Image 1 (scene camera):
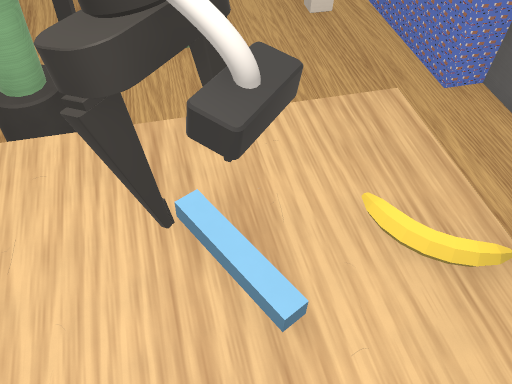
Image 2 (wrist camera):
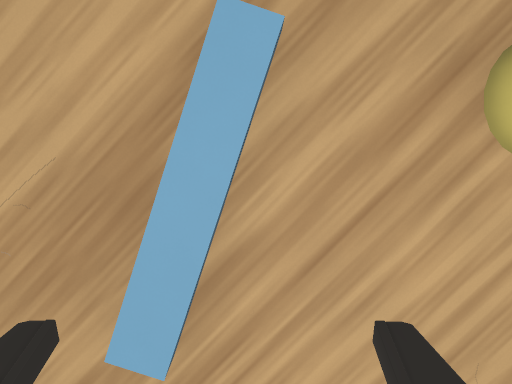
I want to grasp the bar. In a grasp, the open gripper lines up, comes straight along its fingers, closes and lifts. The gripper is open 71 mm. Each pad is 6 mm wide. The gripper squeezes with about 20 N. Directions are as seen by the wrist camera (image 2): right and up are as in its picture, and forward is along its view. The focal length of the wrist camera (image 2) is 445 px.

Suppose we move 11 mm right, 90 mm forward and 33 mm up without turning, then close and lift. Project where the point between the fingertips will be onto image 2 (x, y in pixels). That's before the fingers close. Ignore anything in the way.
(259, 187)

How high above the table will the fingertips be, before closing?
12 mm

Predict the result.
A finger hits the bar on the way in.

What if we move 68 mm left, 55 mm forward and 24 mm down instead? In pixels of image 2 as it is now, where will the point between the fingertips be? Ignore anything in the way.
(35, 349)
